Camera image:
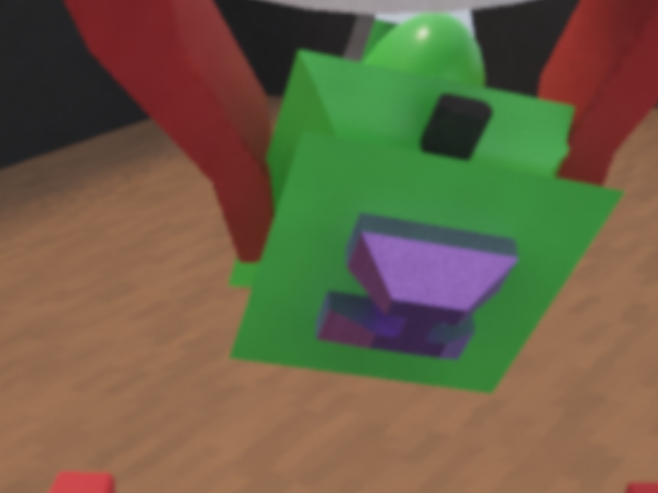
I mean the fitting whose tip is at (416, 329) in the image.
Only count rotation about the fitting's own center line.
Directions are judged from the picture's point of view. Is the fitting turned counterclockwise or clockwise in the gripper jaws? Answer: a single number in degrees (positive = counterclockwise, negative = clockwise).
-18.8
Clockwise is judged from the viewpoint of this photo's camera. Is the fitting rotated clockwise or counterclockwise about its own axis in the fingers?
Clockwise
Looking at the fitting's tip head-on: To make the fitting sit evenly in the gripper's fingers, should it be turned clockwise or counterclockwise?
Counterclockwise
